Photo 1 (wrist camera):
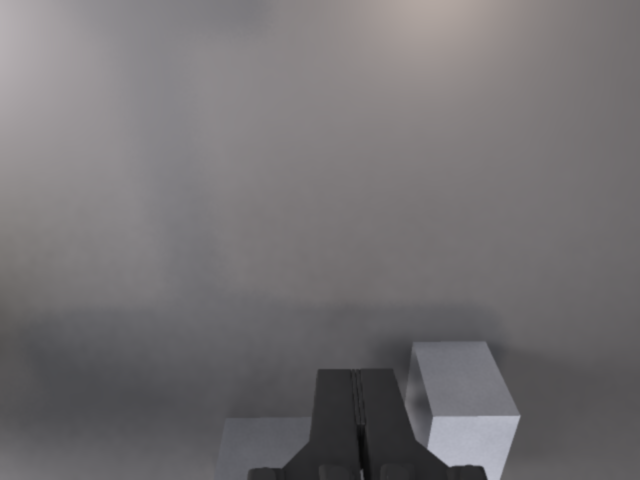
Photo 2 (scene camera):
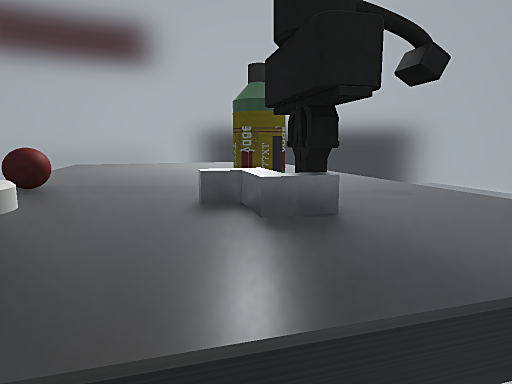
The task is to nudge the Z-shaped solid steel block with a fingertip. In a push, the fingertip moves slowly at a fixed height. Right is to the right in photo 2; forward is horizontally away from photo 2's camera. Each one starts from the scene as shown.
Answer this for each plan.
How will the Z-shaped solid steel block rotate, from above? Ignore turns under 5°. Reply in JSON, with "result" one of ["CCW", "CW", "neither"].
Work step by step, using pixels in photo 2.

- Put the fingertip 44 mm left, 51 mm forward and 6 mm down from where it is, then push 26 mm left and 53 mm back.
Center of mass: (261, 188)
Path: (255, 184) to (223, 192)
Looking along the push, its line passes 31 mm right of the center of mass.
Pushing on the right turns it counterclockwise.
Answer: {"result": "CCW"}

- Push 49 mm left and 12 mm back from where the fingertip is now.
Center of mass: (261, 188)
Path: (310, 184) to (250, 186)
The line of the push goes through the center of mass.
That leaves almost no lever to turn it.
Answer: {"result": "neither"}
